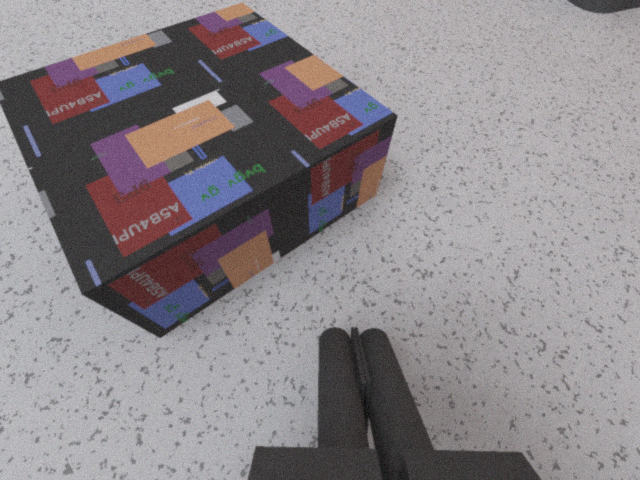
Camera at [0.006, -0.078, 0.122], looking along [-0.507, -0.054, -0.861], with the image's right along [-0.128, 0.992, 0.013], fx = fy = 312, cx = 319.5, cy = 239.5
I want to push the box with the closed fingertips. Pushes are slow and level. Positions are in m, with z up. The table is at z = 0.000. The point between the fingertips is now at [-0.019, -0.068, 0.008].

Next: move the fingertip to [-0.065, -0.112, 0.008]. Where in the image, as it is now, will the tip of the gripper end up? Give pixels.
[260, 225]

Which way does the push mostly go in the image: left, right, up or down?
up

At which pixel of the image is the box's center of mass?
[207, 146]

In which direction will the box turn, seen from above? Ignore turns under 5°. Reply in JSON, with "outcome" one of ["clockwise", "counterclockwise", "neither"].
{"outcome": "neither"}

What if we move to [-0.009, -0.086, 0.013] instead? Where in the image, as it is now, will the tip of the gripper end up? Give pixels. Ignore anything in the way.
[295, 368]

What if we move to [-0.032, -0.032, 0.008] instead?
[451, 325]

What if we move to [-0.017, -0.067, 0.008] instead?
[354, 353]
